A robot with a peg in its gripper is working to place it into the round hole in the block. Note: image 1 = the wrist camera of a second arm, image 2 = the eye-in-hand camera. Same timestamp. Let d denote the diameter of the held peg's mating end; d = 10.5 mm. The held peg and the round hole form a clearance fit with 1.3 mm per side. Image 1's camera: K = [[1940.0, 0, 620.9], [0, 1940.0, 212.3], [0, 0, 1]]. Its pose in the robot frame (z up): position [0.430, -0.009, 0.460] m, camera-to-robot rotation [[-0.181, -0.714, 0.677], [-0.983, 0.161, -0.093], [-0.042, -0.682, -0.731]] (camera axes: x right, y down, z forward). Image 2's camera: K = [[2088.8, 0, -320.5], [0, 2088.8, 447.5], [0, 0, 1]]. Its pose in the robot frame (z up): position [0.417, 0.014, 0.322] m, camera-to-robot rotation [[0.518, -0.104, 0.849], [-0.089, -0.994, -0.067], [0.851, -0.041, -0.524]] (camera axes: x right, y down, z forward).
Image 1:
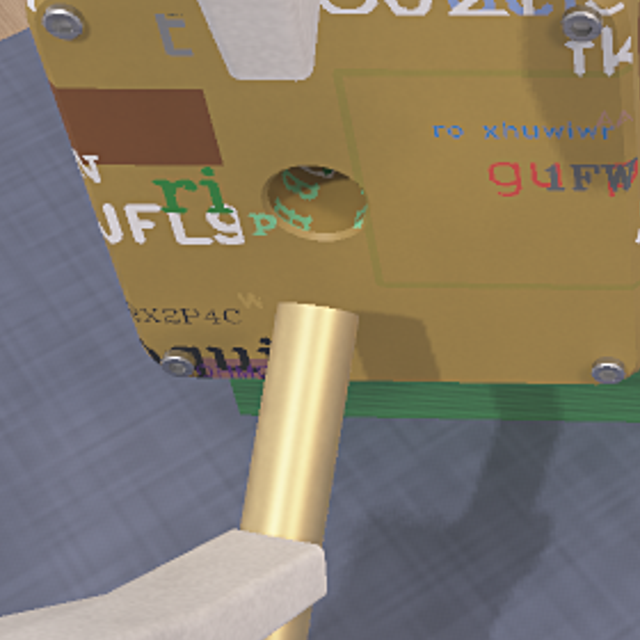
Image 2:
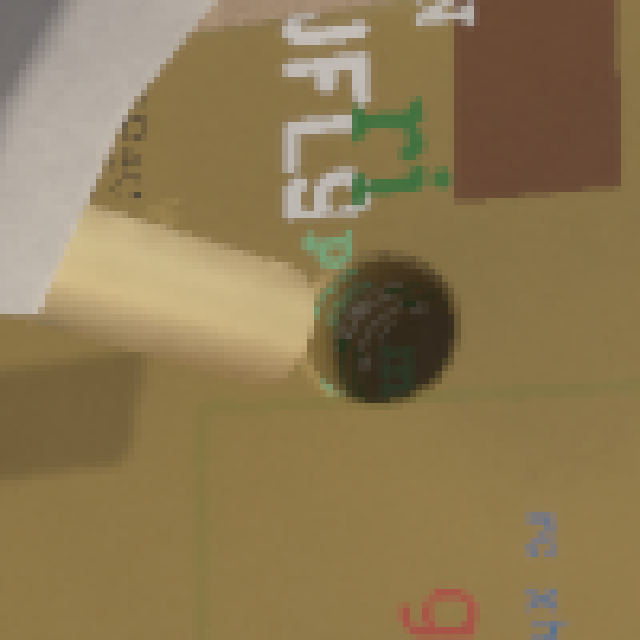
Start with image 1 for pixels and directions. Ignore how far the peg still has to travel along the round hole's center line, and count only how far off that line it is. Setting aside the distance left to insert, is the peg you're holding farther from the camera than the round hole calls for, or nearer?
Farther
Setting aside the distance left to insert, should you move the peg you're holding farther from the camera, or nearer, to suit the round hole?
Nearer
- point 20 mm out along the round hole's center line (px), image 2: x=316, y=286
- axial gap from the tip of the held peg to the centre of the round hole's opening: 13 mm
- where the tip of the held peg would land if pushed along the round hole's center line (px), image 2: x=314, y=351
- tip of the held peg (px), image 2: x=271, y=325
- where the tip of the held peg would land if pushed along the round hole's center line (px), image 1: x=334, y=232
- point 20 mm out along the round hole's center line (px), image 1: x=290, y=321
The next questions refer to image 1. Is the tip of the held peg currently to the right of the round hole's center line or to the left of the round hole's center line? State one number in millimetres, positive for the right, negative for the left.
3
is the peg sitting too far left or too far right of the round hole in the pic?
too far right
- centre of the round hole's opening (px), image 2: x=376, y=330
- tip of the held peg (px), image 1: x=318, y=310
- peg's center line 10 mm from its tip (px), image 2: x=178, y=297
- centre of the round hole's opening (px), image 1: x=316, y=203
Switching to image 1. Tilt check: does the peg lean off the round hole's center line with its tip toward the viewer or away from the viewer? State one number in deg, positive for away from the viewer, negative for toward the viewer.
-33
